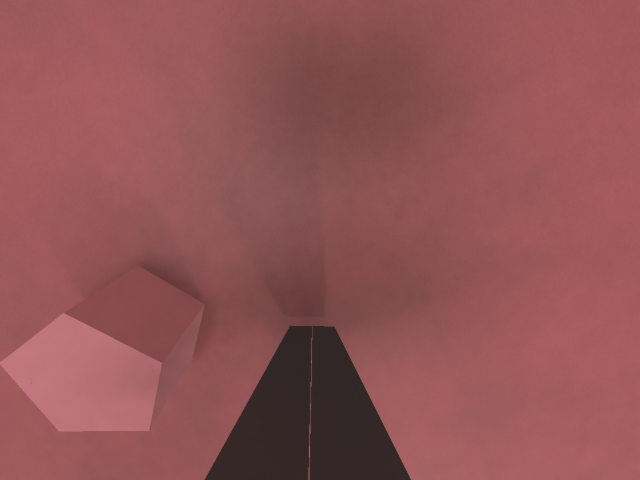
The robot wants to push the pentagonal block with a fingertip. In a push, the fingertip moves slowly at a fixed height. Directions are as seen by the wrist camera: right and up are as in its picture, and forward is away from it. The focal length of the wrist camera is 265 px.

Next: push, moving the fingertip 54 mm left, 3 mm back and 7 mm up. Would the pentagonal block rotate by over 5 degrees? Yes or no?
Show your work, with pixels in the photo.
The push goes from [311, 340] to [157, 323].
In the photo, it goes mostly left.
The center of mass is at [123, 346]. Projected to the push's height, it's at [136, 334].
The push's line passes above the center of mass.
Pushing left, above the center of mass, turns it counterclockwise.
Answer: Yes
